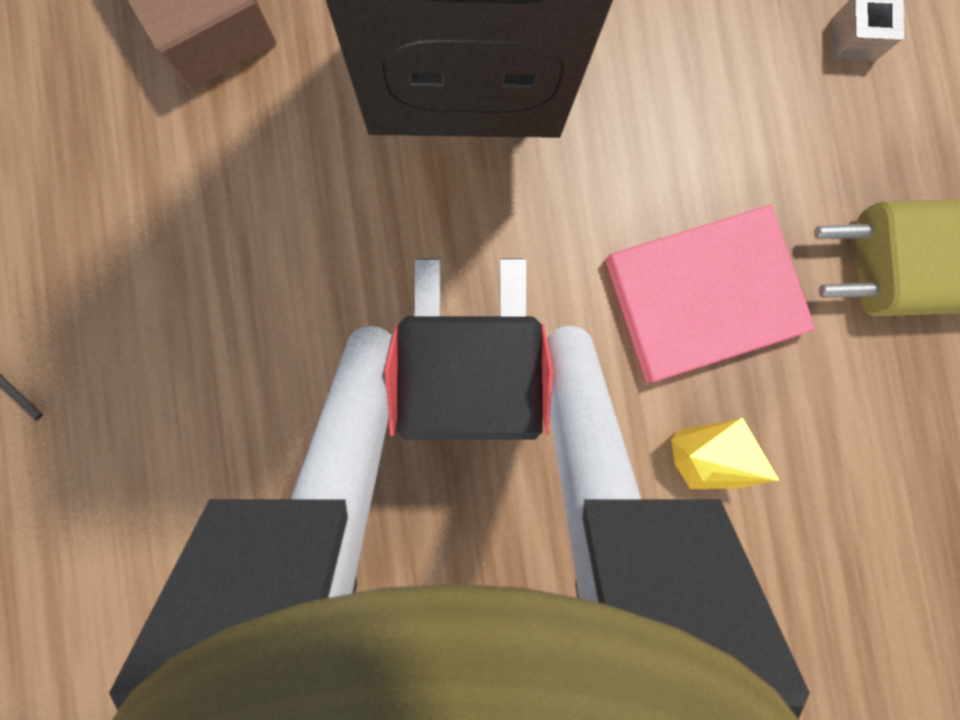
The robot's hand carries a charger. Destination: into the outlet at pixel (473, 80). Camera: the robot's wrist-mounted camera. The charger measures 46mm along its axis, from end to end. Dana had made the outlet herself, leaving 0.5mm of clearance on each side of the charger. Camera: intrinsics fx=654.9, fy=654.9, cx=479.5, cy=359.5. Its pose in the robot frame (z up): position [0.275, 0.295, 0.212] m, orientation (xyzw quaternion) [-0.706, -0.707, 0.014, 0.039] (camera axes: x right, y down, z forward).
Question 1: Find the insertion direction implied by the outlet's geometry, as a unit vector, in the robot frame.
[-1.00, 0.00, 0.00]
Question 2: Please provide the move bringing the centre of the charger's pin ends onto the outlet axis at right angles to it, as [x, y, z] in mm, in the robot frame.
[0.0, 0.2, 19.2]
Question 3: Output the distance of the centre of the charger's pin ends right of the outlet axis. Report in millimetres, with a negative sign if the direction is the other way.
-0.6
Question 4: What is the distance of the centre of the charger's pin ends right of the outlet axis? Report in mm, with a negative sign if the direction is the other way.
-0.6
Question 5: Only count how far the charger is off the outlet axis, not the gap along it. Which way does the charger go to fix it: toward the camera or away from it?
Toward the camera, 19.1 mm.
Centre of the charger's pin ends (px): (470, 259)
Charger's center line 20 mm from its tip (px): (470, 336)
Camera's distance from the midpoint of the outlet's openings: 16.8 cm
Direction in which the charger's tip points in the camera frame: [0.00, -1.00, 0.07]
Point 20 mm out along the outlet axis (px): (472, 163)
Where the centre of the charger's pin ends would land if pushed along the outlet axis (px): (470, 116)
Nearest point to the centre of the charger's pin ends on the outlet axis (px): (472, 240)
